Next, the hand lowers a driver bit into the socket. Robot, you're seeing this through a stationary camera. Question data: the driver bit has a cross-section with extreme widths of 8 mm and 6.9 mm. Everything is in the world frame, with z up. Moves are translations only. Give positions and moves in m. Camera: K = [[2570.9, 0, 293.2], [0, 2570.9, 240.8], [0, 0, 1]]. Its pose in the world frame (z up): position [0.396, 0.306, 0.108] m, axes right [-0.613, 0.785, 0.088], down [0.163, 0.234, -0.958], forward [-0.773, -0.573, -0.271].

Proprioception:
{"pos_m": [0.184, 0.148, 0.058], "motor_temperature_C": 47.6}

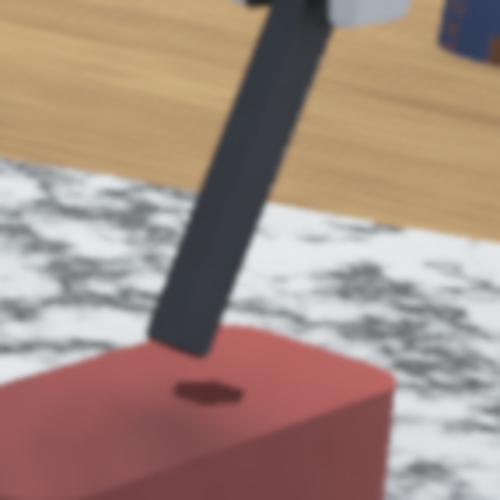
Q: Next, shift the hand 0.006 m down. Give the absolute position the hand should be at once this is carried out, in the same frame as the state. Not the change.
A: [0.184, 0.148, 0.052]
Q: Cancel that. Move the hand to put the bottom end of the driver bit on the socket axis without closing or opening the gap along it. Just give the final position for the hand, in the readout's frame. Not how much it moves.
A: [0.177, 0.147, 0.058]
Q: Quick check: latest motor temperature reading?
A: 47.6 C
